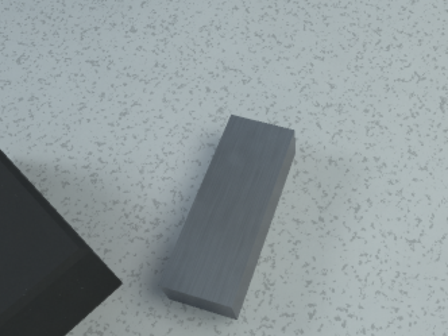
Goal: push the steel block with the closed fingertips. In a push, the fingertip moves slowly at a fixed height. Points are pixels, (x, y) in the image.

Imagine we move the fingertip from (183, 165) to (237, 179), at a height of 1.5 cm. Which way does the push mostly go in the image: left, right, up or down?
right

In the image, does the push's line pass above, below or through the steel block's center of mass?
Above it

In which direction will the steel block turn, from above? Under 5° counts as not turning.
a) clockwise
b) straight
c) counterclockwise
a
